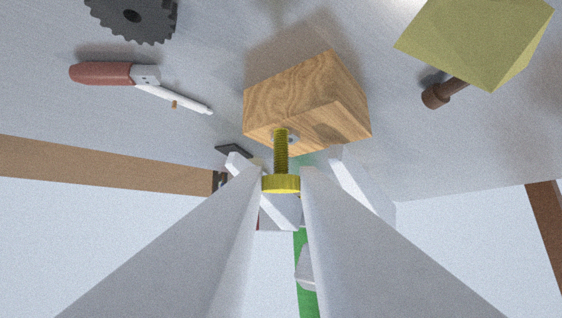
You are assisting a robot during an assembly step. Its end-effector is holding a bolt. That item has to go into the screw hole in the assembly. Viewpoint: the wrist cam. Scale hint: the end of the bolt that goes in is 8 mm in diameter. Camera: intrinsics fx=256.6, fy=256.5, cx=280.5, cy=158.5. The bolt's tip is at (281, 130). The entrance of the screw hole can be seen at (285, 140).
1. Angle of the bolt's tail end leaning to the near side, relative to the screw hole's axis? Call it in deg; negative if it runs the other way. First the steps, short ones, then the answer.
If it were straight, the bolt would be seen about 65° from end-on
It's seen about 70° from end-on
Its tail end leans 70 - 65 = 5° to the far side, so its tip points to the near side
=> -5

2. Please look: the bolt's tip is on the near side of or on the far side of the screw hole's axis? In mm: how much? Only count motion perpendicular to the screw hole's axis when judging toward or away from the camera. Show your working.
Tip at (281, 130), screw hole at (285, 140)
Gap along the axis ≈ 0.5 mm
Pushed straight in, it lands at (281, 129)
Its miss has a component of 11.3 px to the near side
Scale that way ≈ 0.76 px/mm
Offset = 11.3 / 0.76 = 14.9 mm
=> Near side, 14.9 mm

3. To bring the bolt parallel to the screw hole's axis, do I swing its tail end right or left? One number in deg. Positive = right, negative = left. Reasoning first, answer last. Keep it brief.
Tip at (281, 130)
30 mm back along its center line: (281, 188)
If it were straight, that would be at (282, 187)
The difference has a component of 1.5 px left
At about 2.08 px/mm, that's 1.5 / 2.08 = 0.7 mm
Its tail end leans asin(0.7 / 30) = 1° that way, so its tip points right
=> 1
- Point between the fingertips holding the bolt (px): (280, 176)
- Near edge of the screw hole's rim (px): (285, 137)
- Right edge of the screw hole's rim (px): (293, 140)
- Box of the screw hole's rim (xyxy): [277, 137, 293, 143]
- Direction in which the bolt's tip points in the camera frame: [0.00, -0.97, 0.23]
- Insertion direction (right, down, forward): [-0.02, -0.95, 0.33]
